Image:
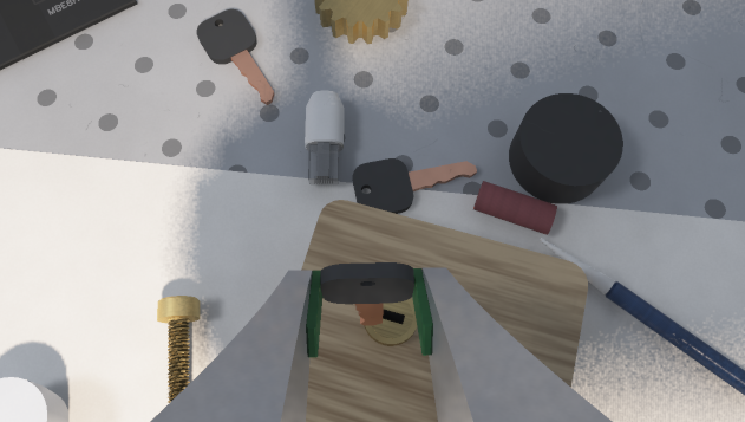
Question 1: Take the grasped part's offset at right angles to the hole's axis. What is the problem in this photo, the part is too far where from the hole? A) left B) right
A
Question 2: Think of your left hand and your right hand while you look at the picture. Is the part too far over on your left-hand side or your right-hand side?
It's too far over on the left-hand side.
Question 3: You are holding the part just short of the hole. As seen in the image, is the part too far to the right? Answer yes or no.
No
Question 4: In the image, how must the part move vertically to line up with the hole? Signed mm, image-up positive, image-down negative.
+3.4 mm
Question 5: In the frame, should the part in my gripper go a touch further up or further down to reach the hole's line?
up
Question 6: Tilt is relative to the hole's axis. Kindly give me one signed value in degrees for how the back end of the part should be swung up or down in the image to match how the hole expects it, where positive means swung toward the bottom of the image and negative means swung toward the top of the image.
+4°
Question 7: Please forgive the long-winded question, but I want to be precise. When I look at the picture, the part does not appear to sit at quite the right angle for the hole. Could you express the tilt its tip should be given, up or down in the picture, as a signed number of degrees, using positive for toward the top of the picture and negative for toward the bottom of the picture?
+4°
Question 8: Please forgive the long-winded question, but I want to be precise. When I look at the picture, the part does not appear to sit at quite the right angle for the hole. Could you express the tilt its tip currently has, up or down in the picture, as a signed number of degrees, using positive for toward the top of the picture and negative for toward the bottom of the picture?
-4°
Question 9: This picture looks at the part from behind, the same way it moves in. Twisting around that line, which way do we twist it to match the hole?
Clockwise.
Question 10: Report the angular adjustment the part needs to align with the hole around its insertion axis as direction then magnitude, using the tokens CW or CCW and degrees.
CW 17
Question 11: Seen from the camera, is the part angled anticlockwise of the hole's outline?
Yes
